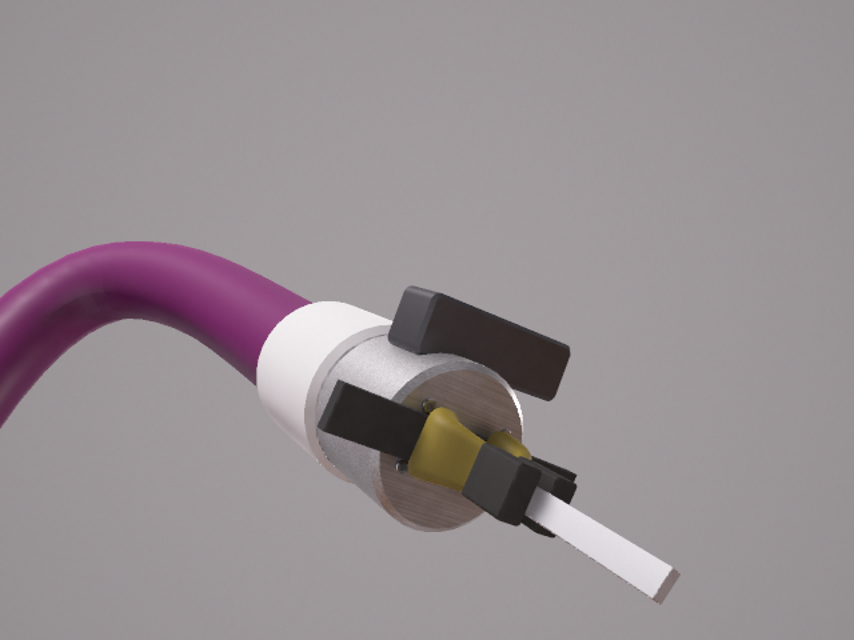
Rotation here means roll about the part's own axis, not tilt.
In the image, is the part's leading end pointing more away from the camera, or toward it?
toward
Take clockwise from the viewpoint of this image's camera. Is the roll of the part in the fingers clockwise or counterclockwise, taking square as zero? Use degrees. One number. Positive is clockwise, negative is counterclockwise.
15
